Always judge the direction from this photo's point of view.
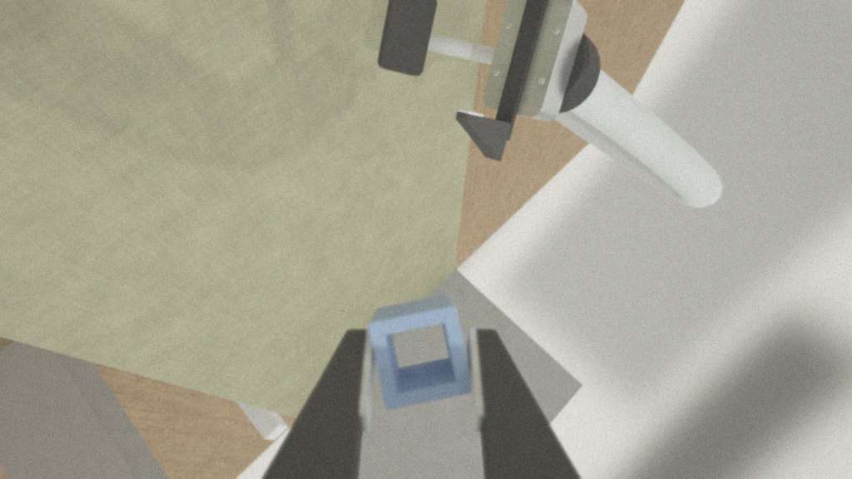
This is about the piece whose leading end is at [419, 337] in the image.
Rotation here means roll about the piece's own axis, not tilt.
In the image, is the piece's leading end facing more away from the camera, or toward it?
away

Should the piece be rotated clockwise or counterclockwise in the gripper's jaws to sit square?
clockwise
